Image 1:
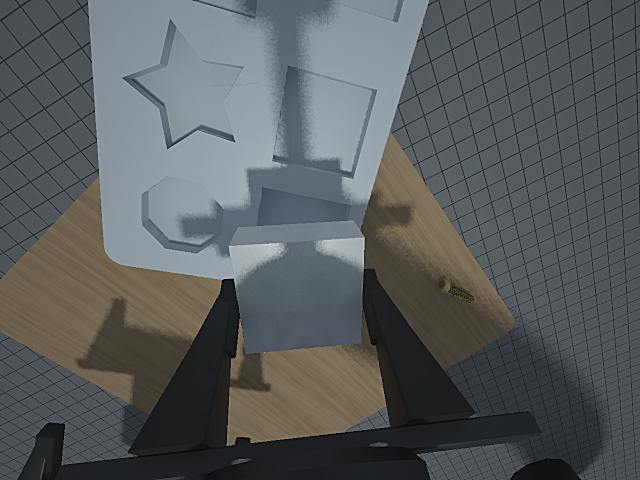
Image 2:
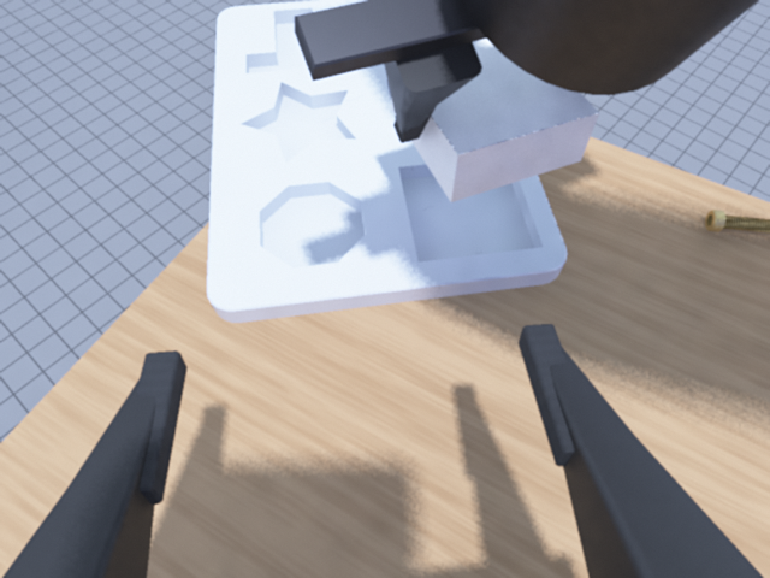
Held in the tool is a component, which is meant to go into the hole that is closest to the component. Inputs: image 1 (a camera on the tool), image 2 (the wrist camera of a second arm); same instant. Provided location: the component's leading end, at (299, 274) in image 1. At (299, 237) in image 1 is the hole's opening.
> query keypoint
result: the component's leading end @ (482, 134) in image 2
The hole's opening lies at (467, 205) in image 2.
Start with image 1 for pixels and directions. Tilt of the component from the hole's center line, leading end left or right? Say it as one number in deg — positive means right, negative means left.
-0.8
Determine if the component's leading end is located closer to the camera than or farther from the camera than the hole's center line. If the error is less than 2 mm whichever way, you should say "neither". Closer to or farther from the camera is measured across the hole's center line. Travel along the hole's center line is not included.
neither
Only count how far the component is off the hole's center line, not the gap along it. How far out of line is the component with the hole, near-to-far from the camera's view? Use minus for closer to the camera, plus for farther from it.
+1.2 mm
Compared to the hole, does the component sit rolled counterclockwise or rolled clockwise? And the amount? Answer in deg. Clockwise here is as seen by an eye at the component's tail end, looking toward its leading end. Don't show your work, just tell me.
counterclockwise, 14.5 deg
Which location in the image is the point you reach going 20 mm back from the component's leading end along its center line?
(301, 298)
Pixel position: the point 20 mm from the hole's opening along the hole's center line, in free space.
(299, 252)
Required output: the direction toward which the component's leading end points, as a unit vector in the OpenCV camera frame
[-0.09, -0.37, 0.93]
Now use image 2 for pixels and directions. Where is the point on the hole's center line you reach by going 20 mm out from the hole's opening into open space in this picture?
(473, 172)
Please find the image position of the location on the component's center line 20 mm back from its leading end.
(491, 86)
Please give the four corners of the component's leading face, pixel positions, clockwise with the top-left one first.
(391, 109), (508, 78), (580, 161), (451, 202)
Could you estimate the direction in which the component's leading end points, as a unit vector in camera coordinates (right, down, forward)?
[-0.01, 0.57, 0.82]
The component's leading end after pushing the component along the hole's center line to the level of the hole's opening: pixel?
(467, 207)
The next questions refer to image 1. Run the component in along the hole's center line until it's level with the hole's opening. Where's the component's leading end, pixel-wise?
(298, 239)
